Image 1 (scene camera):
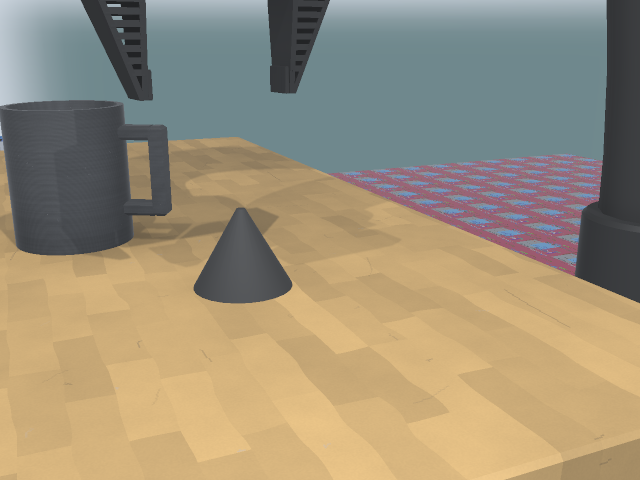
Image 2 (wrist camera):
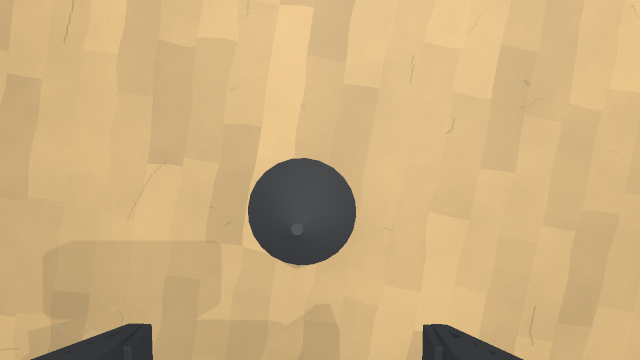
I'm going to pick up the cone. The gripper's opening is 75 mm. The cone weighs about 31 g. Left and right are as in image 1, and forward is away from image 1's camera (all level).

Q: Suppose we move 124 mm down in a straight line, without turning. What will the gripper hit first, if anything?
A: The table
